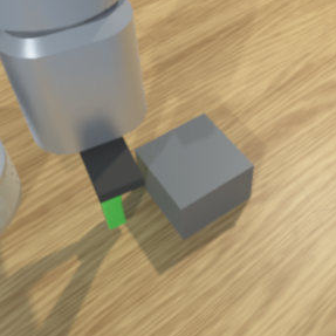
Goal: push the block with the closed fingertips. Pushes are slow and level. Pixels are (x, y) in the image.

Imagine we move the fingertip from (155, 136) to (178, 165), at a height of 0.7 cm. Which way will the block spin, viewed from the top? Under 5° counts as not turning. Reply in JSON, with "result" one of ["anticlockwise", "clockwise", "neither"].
{"result": "neither"}
